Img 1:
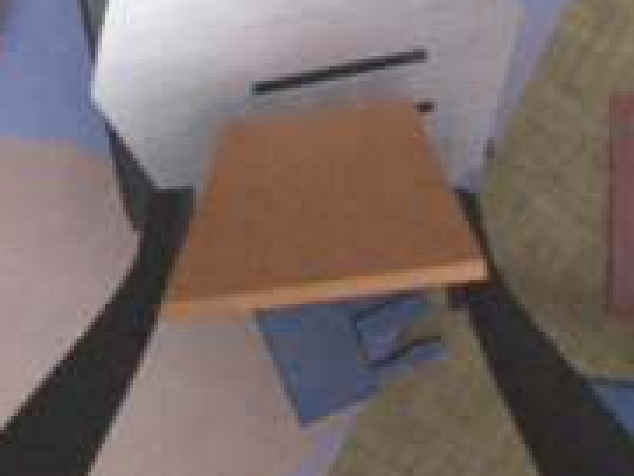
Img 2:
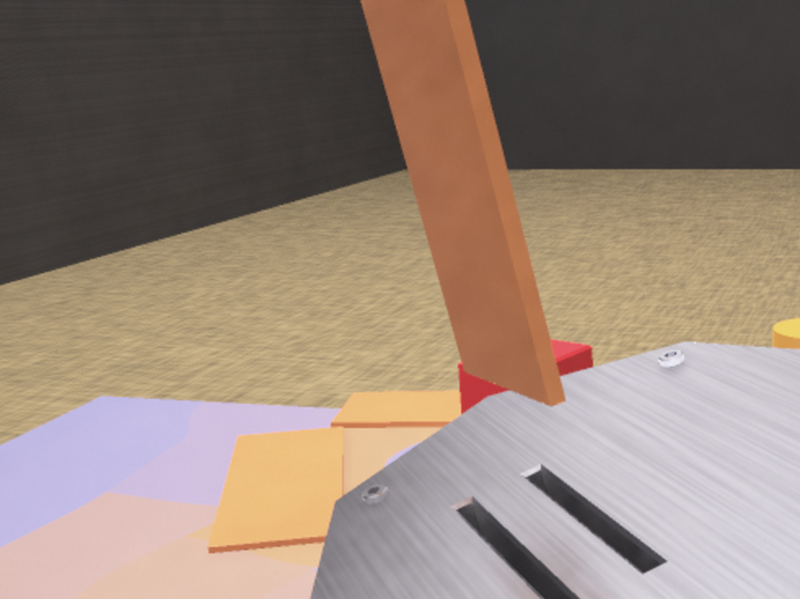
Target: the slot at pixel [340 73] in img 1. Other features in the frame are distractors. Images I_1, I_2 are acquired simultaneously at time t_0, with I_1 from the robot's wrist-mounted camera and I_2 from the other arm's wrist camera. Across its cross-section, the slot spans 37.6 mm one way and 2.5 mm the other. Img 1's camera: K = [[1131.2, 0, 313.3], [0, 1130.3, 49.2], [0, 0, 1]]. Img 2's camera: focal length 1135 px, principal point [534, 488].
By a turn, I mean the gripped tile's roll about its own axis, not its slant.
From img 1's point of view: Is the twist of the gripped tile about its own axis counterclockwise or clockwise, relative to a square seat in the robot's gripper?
counterclockwise
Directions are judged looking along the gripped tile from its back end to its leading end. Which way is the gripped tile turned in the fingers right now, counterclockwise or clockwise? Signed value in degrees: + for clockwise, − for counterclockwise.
-8.2
